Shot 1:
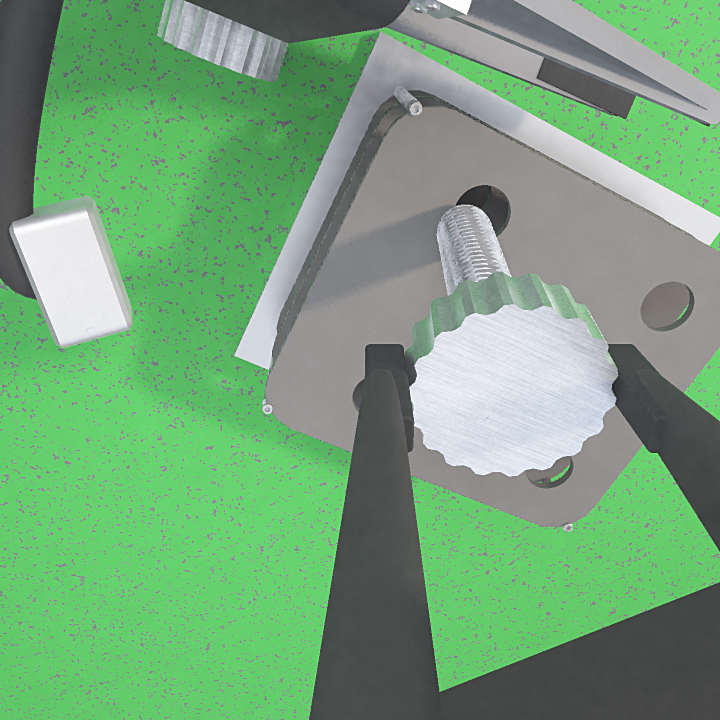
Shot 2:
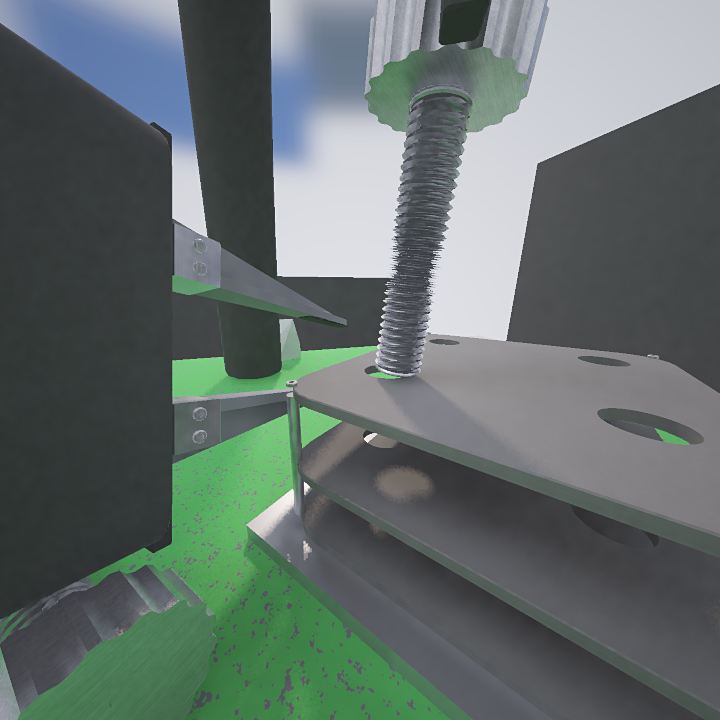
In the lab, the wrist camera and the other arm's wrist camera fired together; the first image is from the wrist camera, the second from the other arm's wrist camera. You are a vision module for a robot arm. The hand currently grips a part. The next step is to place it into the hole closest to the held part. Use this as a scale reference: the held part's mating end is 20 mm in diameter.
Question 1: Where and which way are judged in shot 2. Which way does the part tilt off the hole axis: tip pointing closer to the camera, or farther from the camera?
Farther

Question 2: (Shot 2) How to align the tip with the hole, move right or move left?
Left

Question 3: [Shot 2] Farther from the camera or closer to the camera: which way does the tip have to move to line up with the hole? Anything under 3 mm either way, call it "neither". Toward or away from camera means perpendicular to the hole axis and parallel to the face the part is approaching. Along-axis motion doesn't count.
Farther

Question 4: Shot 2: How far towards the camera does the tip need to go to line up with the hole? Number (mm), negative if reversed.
-7.2
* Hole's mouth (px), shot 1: (482, 214)
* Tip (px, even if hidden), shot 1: (463, 229)
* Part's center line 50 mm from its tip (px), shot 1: (480, 289)
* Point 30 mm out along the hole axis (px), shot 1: (500, 237)
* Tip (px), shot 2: (397, 369)
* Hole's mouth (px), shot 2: (386, 370)
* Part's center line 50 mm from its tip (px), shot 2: (417, 243)
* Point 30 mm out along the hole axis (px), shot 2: (389, 305)
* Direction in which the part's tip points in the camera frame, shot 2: [-0.09, 0.93, 0.36]
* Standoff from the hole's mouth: 3.4 mm
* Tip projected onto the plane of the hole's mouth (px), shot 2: (396, 376)
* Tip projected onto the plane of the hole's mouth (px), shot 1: (461, 226)

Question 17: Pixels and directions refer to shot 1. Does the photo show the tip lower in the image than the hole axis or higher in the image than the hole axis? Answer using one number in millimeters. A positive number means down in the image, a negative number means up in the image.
+4.7

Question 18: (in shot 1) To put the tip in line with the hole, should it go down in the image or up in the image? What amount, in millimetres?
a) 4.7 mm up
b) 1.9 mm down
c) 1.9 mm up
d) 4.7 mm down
a

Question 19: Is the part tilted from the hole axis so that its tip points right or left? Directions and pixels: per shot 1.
Right

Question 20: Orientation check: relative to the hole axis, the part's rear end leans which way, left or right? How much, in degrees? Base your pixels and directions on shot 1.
Left, 3°
